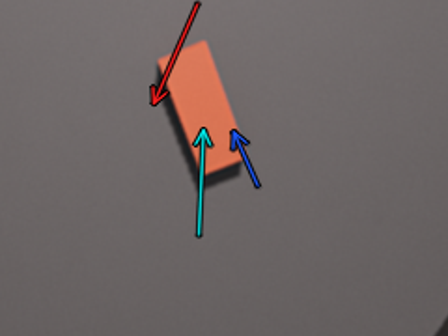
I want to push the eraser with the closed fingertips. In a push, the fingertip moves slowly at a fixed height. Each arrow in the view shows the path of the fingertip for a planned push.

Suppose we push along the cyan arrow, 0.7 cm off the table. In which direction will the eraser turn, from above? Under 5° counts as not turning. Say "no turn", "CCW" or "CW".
no turn
